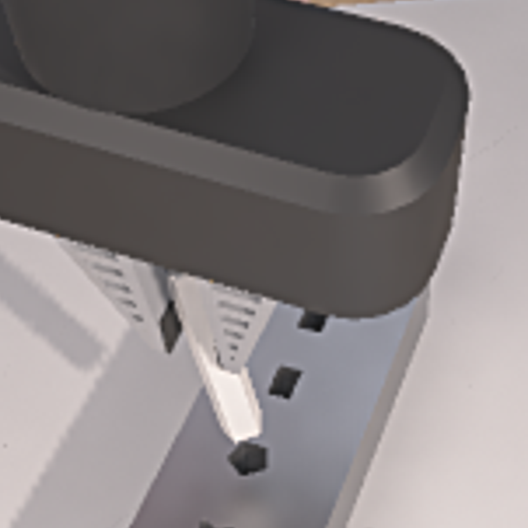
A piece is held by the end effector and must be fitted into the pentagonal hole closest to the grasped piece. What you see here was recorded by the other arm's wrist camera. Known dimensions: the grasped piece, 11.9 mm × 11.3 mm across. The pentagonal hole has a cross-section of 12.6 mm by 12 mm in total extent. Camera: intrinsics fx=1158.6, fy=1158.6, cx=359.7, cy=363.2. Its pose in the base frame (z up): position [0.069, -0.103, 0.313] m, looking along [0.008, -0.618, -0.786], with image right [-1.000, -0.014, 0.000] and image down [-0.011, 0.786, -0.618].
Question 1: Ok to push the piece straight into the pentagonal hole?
Not yet. Tilt the piece's rear end 8 degrees right and 5 degrees toward the camera, pivoting on its tip. Move the piece 0.7 mm away from the camera. Then push it straight in.
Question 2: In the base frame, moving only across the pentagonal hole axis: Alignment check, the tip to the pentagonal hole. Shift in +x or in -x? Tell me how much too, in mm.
-x, 0.2 mm
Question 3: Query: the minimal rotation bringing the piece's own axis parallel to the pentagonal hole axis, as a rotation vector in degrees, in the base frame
[-4, -9, 0]
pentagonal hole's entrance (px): (249, 458)
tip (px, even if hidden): (243, 426)
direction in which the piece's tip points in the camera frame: [0.15, 0.66, 0.74]
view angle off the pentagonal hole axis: 34 degrees
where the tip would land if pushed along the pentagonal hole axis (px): (248, 460)
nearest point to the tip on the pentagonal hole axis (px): (244, 424)
